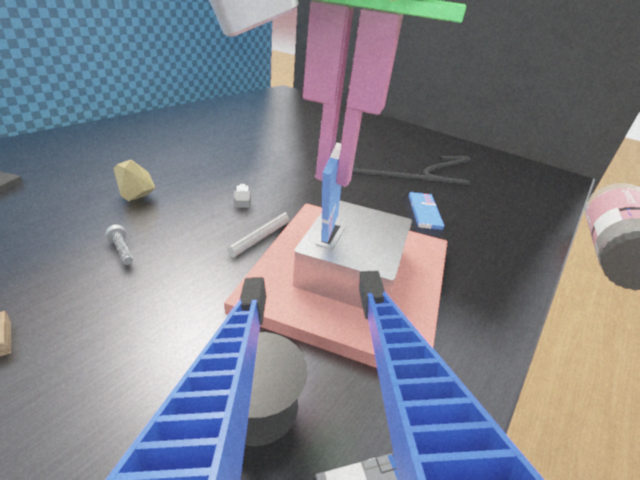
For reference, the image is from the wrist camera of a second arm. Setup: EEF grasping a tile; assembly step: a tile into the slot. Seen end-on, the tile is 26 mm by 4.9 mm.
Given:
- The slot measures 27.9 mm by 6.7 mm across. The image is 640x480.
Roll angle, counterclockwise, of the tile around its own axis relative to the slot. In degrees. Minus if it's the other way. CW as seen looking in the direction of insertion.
1.6
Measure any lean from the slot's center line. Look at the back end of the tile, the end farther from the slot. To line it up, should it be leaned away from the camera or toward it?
Away
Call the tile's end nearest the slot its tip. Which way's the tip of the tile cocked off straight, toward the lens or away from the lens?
Away
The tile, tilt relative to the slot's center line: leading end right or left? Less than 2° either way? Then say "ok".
right
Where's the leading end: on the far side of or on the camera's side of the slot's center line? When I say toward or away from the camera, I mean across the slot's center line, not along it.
camera's side
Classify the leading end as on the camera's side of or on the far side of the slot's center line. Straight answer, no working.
camera's side
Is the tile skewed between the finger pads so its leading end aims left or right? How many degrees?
left, 1.2°
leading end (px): (329, 227)
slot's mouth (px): (331, 233)
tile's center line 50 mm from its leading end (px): (332, 181)
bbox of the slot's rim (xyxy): [321, 223, 340, 244]
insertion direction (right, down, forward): [-0.10, 0.82, 0.57]
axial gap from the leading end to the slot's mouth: 9 mm
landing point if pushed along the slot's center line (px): (328, 237)
